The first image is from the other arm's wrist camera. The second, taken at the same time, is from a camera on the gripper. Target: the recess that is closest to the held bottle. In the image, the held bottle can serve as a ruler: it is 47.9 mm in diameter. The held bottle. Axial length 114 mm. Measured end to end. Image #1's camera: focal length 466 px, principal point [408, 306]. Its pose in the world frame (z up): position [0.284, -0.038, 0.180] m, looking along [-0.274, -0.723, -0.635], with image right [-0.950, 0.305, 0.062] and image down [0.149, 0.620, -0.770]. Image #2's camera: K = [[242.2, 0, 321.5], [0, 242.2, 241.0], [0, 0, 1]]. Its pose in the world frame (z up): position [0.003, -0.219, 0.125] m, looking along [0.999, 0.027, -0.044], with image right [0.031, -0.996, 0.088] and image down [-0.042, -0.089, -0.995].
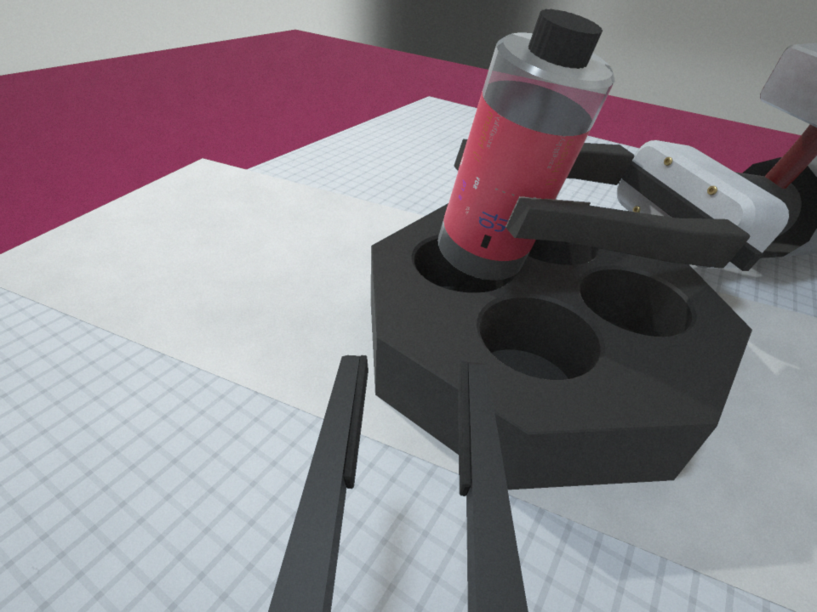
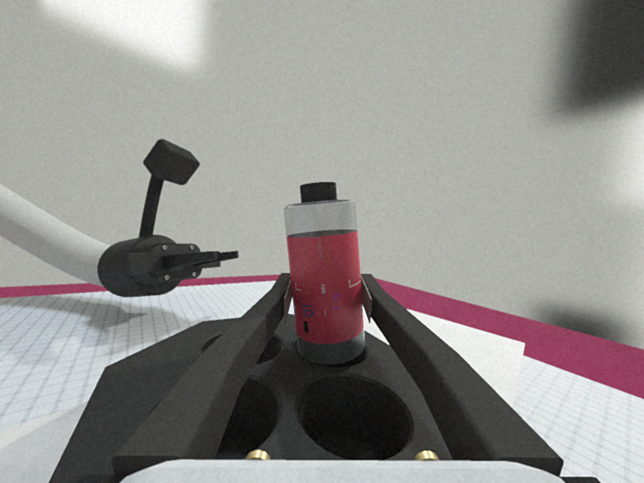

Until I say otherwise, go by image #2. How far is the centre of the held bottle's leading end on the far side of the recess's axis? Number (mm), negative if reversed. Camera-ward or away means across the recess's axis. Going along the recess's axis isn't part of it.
-8.9
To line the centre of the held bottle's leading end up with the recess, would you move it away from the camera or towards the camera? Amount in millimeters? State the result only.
Away, 8.9 mm
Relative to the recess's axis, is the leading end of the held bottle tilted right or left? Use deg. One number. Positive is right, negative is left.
9
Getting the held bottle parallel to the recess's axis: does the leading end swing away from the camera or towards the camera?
Towards
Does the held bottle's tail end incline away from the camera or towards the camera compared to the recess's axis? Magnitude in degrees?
Towards, 5°
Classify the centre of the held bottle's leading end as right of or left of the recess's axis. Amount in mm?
Right, 1.0 mm
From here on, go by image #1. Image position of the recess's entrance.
[464, 260]
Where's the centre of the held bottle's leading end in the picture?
[479, 251]
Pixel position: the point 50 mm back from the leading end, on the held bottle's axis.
[511, 171]
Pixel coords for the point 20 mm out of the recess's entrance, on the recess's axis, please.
[469, 228]
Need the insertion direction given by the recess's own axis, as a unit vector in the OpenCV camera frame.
[-0.06, 0.77, 0.63]
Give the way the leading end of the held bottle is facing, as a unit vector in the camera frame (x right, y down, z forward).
[-0.19, 0.66, 0.72]
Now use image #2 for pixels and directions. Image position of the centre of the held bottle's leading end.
[331, 345]
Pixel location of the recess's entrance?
[330, 345]
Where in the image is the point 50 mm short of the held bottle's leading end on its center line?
[325, 277]
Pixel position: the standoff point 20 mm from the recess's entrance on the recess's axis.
[332, 319]
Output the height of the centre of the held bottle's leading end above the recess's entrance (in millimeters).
4.2 mm
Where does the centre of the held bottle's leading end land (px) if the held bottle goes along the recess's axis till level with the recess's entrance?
[330, 351]
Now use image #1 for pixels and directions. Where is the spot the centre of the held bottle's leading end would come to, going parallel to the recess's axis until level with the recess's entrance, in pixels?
[478, 257]
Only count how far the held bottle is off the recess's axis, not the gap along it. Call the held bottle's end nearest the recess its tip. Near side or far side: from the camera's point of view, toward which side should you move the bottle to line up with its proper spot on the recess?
Near side
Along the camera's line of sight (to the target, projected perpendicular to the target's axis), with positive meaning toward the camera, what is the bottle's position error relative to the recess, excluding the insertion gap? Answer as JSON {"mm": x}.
{"mm": -4.9}
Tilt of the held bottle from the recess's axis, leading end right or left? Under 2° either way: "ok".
Left
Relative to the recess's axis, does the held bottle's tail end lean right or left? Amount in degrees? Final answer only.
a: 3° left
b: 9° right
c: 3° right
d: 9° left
b
